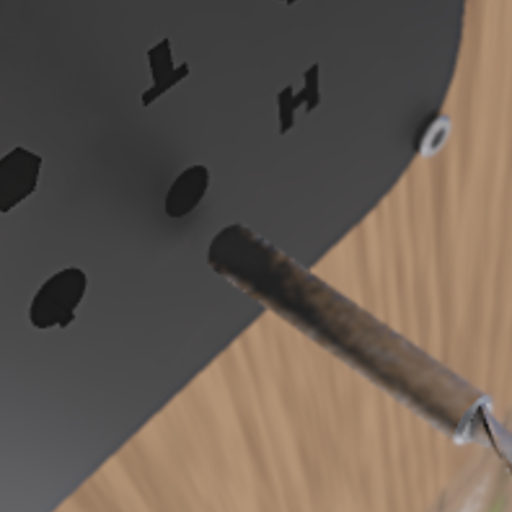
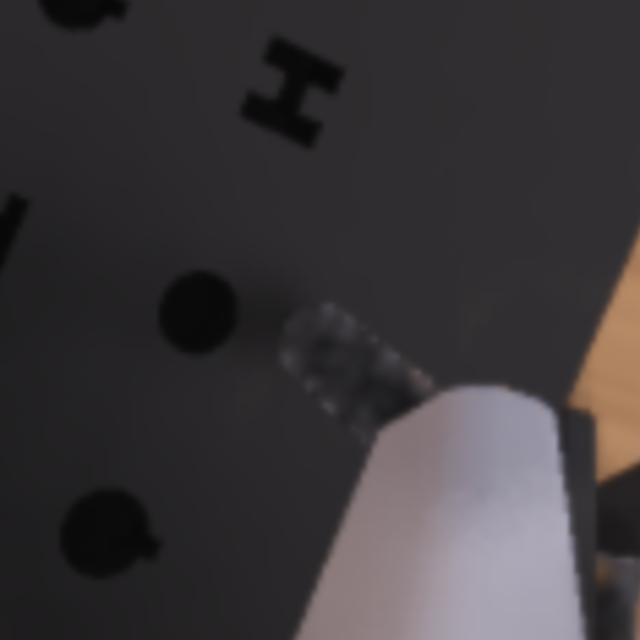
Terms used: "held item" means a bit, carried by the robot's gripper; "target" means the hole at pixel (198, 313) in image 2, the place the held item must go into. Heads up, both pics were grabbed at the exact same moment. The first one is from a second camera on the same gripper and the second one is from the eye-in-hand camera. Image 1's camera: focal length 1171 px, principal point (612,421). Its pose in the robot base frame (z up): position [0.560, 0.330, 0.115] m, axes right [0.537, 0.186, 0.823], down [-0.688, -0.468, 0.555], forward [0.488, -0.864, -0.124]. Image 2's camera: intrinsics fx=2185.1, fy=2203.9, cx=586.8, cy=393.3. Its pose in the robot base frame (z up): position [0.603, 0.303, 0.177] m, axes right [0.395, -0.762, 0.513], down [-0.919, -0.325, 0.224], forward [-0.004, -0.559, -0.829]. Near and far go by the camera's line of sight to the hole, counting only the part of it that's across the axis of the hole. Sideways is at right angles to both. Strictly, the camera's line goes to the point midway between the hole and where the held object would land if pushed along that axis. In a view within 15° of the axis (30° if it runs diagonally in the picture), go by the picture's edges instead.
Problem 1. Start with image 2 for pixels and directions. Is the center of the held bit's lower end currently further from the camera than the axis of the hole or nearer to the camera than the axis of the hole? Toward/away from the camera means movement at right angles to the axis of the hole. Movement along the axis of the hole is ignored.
Further
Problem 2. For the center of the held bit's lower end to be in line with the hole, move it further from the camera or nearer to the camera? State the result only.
Nearer
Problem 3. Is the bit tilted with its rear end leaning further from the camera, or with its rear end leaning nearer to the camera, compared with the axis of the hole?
Nearer
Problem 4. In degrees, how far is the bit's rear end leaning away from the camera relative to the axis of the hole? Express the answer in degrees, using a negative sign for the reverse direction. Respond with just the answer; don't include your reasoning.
-7.4
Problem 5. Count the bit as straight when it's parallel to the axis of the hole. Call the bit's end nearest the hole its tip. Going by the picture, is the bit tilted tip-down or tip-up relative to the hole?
tip-up
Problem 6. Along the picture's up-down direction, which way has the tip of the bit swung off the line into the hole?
Upward
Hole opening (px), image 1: (187,191)
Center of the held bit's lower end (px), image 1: (225,245)
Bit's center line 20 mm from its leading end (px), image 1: (408,374)
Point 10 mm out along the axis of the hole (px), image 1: (289,261)
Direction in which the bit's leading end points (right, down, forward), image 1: [-0.80, -0.54, 0.28]
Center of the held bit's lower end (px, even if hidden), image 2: (316,341)
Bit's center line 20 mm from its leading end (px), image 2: (427,439)
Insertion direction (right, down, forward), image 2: [-0.51, -0.22, 0.83]
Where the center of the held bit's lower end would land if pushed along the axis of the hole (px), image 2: (301,333)
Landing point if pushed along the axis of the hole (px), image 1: (206,232)
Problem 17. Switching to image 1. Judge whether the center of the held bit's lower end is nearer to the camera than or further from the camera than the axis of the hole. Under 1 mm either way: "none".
Further
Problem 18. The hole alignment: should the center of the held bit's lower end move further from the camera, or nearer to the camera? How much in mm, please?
Nearer, 6.0 mm
